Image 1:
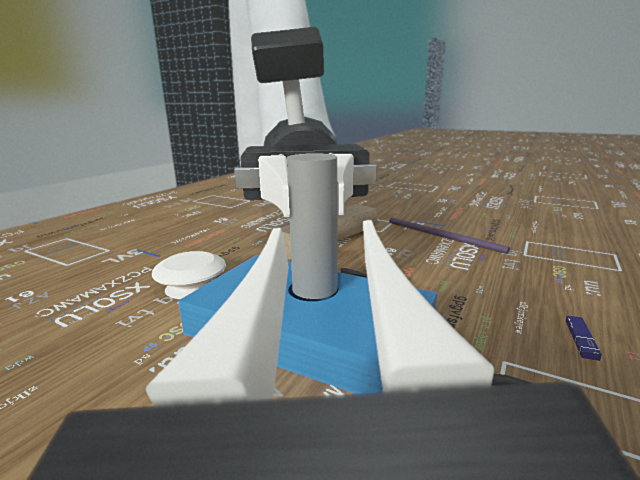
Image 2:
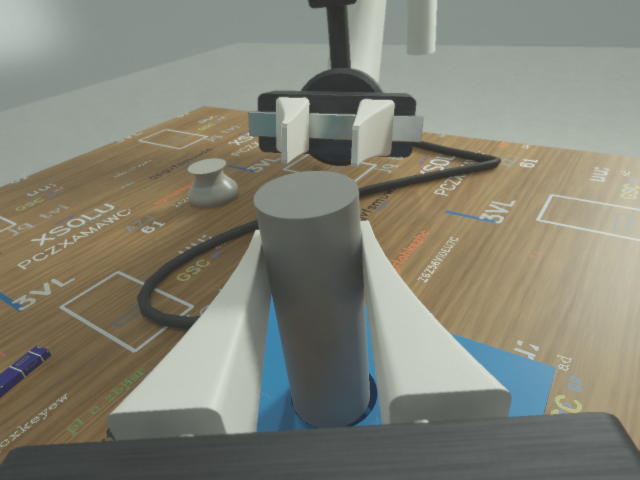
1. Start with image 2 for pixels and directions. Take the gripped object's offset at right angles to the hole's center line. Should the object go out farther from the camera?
Yes
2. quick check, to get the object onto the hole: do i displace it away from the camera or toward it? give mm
away from the camera, 0.9 mm
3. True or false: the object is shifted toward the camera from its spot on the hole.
True
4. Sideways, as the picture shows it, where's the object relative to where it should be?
Too far left
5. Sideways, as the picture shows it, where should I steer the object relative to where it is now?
Further right
